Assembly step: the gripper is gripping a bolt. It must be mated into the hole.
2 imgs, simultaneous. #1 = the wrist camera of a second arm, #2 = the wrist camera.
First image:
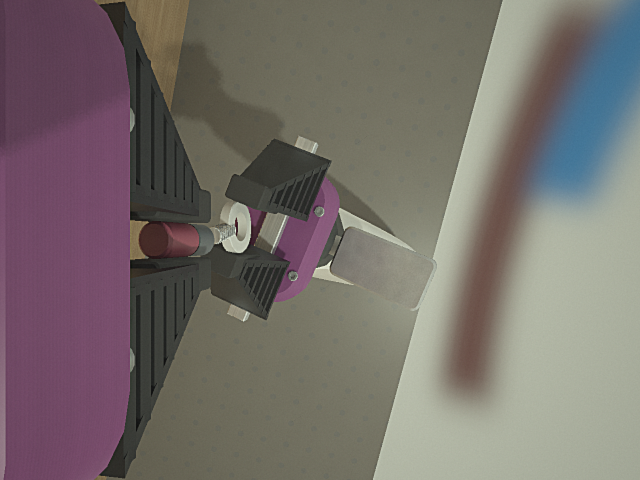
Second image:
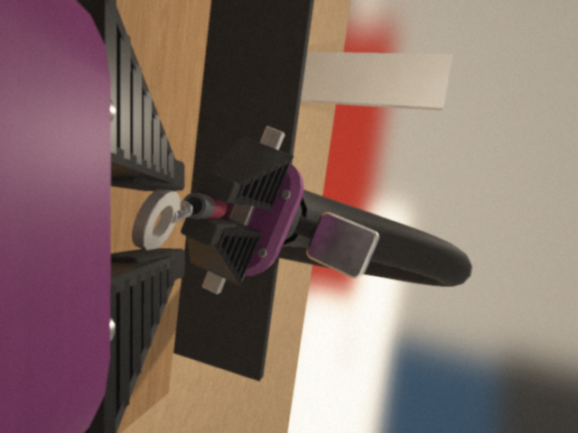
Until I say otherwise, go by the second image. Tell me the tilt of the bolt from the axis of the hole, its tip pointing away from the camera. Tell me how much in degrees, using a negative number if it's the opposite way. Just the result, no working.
-0.2
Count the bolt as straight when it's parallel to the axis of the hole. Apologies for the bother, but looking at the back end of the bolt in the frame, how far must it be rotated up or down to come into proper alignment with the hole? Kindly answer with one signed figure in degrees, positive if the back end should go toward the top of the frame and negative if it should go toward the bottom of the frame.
+11.8°
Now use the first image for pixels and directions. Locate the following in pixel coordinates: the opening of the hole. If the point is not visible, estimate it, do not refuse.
[199, 239]
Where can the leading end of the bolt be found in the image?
[213, 235]
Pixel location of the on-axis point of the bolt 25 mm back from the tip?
[244, 223]
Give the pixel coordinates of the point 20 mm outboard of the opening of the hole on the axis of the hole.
[226, 239]
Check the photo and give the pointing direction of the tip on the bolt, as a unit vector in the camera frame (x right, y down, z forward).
[-0.23, 0.20, -0.95]
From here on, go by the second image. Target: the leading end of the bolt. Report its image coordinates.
[184, 209]
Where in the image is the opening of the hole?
[193, 205]
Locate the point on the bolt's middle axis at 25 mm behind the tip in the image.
[144, 225]
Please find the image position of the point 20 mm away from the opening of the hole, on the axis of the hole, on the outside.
[166, 203]
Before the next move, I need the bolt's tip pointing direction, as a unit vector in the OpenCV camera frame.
[0.17, -0.20, 0.97]
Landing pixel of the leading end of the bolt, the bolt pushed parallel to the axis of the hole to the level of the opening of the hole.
[194, 209]
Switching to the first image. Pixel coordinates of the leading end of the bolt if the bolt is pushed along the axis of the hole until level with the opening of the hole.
[202, 235]
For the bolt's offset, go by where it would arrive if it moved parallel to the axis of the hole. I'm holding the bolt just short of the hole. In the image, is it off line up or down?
up
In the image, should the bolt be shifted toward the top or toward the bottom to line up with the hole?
Toward the bottom
